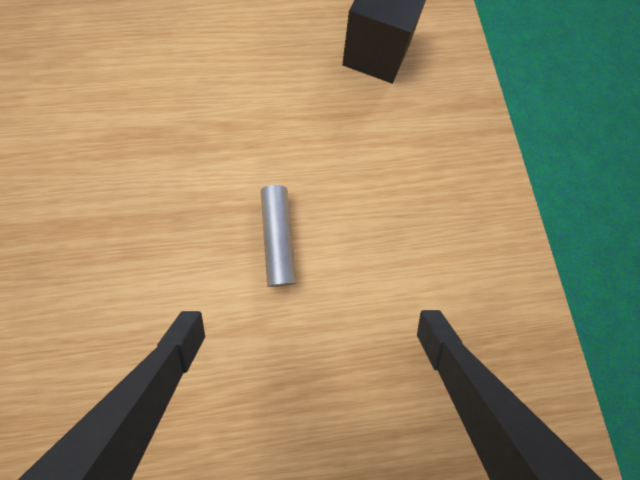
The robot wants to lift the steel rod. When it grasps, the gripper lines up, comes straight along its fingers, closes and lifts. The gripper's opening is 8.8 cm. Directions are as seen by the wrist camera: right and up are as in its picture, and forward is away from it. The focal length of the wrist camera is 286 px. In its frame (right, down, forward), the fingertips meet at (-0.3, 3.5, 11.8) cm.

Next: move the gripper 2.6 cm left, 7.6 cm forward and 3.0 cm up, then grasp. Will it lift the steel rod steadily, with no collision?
No
